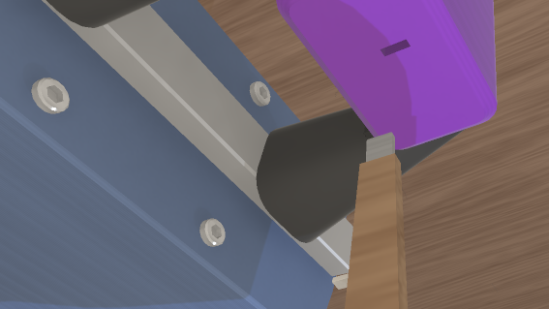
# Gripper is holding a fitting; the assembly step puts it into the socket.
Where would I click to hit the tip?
x=381, y=138

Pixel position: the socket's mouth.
x=395, y=47

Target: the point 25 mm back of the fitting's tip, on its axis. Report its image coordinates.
x=376, y=282

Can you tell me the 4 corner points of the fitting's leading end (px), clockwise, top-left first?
x=366, y=139, x=392, y=131, x=395, y=136, x=369, y=144

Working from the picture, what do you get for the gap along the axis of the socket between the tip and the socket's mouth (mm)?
10 mm

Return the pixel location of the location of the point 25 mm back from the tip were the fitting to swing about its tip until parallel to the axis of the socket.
x=365, y=285

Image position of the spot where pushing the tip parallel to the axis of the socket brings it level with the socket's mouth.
x=385, y=91

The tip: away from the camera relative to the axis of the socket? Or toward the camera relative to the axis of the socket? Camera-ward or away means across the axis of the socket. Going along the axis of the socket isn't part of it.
Away

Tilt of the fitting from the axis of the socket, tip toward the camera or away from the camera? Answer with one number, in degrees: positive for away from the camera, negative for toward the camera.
+2

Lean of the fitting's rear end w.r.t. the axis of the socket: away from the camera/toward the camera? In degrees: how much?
Toward, 2°

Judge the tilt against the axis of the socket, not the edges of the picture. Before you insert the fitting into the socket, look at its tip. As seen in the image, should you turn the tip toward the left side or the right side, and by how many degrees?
The right side, 3 degrees

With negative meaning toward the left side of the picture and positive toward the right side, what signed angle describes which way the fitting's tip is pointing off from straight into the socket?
-3°

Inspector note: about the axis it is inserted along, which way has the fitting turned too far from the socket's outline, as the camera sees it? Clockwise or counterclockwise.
clockwise

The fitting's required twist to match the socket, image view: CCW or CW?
CCW

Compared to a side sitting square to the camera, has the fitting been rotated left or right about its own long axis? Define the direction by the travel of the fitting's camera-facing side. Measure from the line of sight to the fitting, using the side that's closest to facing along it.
Left

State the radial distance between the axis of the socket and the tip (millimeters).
8 mm
